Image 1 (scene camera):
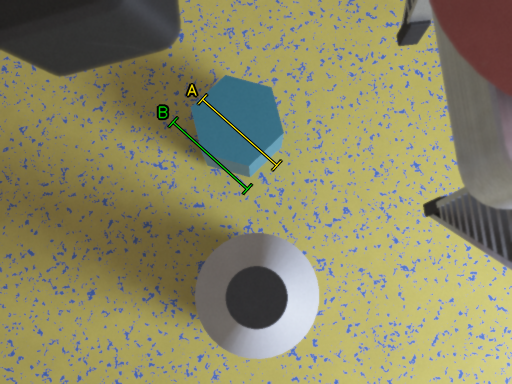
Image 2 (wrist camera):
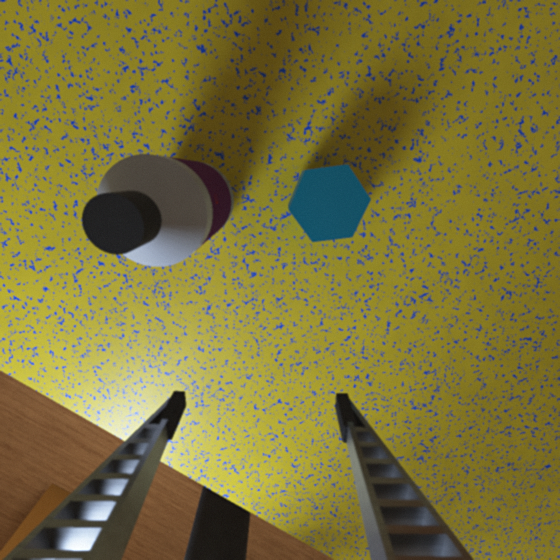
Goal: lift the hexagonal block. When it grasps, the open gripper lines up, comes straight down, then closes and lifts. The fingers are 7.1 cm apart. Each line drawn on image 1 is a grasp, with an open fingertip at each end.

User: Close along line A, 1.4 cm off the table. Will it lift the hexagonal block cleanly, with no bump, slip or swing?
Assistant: Yes.
